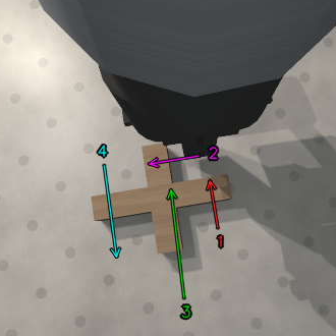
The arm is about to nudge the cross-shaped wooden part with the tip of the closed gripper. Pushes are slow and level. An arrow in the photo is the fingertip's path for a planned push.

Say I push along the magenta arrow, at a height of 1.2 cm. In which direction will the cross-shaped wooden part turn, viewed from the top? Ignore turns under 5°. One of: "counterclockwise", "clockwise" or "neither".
counterclockwise
